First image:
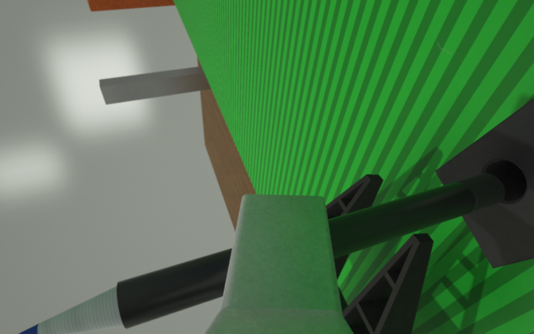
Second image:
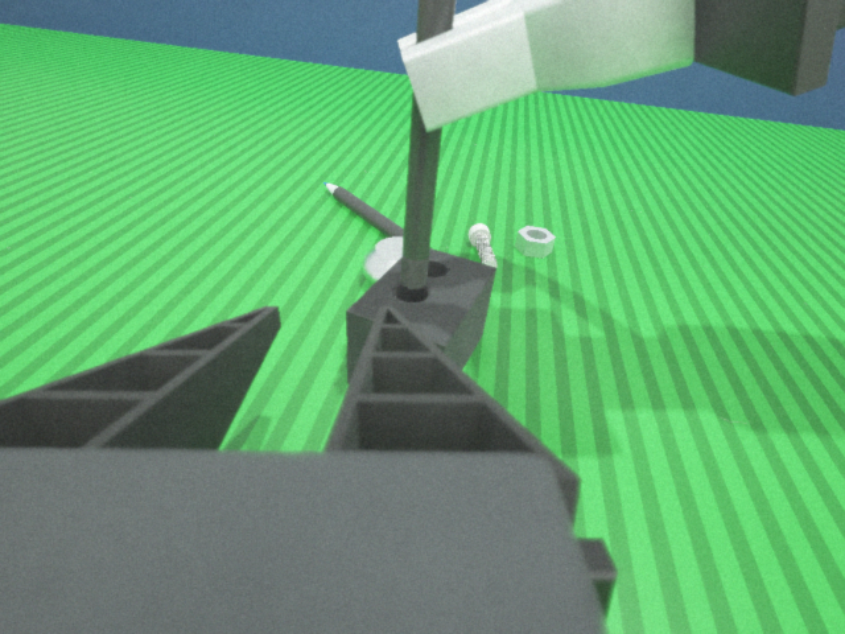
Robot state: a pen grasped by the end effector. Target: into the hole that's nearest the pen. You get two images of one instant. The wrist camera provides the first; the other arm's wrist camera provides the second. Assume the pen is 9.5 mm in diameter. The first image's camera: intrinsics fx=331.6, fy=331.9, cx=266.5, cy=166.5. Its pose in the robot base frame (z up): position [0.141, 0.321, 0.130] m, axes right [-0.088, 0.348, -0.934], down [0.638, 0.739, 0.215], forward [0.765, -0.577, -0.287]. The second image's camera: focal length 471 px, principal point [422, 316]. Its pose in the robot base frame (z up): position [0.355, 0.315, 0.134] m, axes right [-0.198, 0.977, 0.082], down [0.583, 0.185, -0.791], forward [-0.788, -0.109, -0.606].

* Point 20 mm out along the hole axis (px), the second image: [415, 243]
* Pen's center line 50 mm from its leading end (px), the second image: [425, 142]
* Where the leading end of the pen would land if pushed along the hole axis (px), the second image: [412, 293]
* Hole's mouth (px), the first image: [502, 181]
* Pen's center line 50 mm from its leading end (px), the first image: [346, 234]
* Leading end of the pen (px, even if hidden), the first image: [491, 188]

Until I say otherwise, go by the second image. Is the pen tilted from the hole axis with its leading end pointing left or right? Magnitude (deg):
0.0 degrees
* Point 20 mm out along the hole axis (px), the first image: [451, 197]
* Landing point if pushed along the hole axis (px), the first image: [502, 184]
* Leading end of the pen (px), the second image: [413, 283]
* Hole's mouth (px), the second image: [411, 291]
